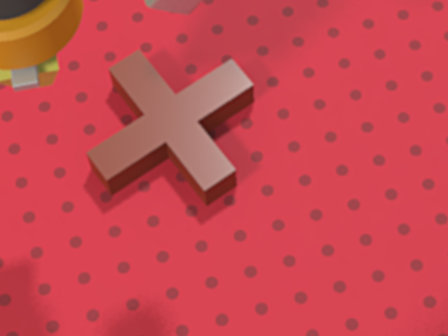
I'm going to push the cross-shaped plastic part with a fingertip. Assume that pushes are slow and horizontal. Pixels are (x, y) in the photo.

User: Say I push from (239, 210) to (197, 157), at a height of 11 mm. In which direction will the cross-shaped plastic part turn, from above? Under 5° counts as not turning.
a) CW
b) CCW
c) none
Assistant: c
